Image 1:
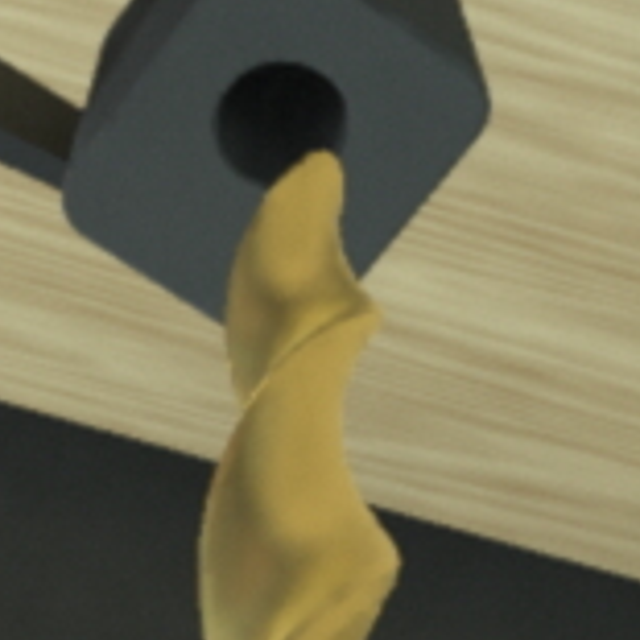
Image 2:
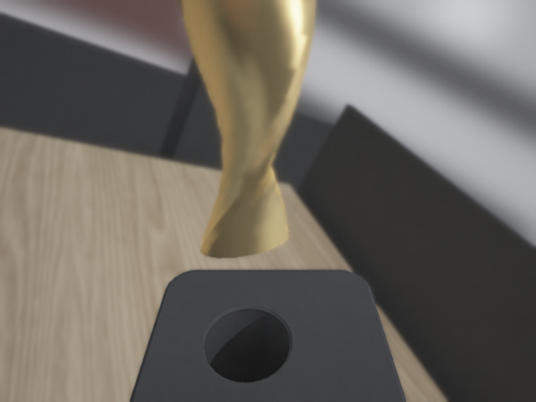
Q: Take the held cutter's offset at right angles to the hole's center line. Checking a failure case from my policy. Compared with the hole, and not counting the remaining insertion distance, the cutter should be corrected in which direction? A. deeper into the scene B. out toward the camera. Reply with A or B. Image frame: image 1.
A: B

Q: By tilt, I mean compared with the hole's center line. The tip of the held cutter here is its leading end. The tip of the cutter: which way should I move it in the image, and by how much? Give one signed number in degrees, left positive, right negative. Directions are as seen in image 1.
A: 2°

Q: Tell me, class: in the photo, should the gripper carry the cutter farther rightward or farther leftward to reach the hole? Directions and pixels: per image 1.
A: It should carry it farther leftward.
